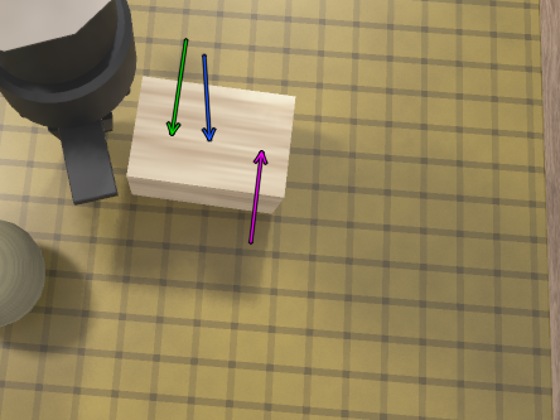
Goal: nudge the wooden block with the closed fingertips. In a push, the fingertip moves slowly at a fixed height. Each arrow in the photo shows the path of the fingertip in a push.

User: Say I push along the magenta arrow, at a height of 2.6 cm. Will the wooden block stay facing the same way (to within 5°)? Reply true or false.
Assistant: false
